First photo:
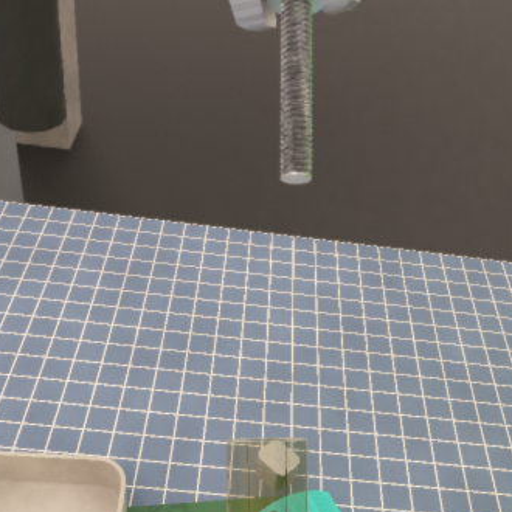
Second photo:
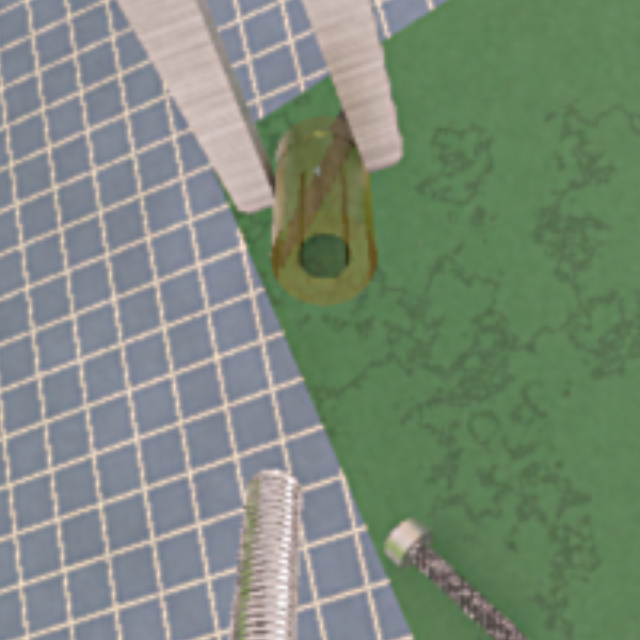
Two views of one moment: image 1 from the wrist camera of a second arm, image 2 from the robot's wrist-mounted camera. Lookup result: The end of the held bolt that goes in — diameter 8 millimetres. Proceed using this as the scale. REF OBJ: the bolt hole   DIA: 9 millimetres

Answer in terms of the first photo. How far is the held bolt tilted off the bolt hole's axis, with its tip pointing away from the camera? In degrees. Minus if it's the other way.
1
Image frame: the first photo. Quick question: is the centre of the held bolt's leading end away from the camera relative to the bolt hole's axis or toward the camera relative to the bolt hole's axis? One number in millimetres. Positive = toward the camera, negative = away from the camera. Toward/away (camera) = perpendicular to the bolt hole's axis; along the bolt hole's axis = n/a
-0.4
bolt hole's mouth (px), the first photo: (266, 439)
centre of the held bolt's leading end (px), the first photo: (296, 179)
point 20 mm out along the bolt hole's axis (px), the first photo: (265, 353)
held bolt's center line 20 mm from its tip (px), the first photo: (296, 101)
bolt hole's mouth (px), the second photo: (324, 258)
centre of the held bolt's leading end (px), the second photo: (273, 492)
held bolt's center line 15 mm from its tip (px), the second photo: (268, 563)
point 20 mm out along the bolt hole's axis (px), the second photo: (325, 315)
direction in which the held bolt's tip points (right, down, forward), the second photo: [0.04, -0.40, 0.92]
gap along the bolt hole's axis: 62.5 mm
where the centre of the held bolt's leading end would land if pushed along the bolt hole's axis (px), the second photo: (282, 275)
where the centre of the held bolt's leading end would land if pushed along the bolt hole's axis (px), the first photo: (300, 439)
